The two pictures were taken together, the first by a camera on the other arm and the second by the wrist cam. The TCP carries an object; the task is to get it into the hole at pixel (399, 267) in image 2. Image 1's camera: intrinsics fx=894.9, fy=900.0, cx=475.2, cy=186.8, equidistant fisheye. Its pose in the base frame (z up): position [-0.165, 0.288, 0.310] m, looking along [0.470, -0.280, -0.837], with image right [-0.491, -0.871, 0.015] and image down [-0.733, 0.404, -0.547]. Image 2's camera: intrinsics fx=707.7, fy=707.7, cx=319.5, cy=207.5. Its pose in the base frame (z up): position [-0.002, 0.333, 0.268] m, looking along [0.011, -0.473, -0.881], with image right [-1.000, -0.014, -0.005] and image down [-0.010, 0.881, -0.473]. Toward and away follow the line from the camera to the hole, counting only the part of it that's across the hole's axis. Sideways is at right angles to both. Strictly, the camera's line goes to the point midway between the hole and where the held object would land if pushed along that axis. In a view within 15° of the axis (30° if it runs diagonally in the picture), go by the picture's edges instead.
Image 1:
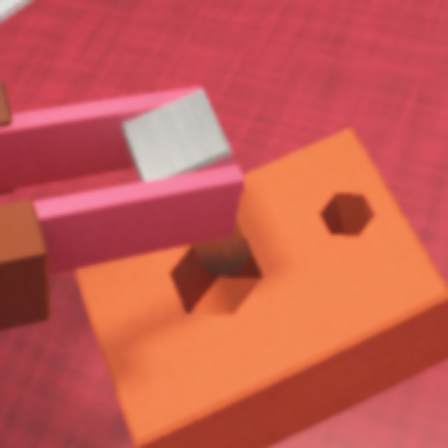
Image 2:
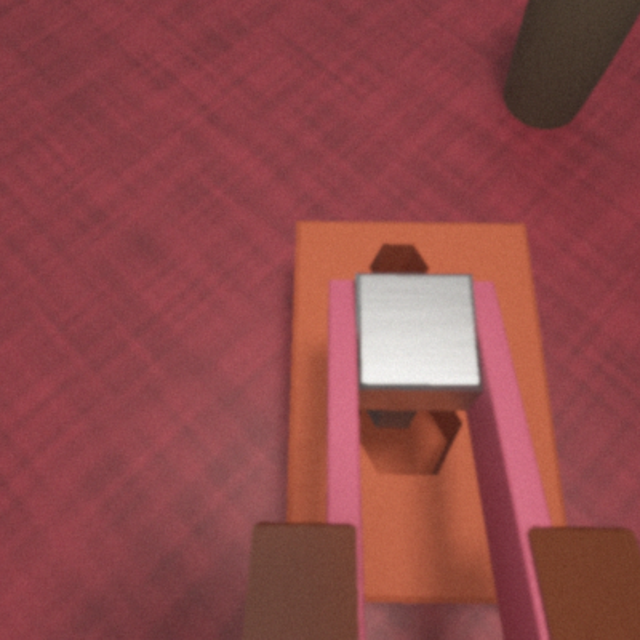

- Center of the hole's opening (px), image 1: (347, 214)
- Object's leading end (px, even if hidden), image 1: (225, 254)
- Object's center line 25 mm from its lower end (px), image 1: (205, 211)
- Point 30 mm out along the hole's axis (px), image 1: (335, 158)
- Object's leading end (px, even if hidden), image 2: (391, 400)
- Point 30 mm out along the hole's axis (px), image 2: (409, 220)
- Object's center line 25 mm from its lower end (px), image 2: (400, 375)
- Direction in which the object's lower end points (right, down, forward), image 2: [0.00, 0.47, 0.88]
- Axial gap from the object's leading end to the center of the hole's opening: 1.9 mm
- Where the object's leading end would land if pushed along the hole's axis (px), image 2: (390, 402)
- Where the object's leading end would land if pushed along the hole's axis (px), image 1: (226, 257)
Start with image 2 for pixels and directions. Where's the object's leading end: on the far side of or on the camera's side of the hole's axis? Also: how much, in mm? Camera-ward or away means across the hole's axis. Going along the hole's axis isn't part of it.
38.8 mm to the camera's side
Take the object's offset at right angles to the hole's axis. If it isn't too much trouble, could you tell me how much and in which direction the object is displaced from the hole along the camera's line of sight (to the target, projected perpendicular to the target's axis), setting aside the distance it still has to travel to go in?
38.8 mm toward the camera
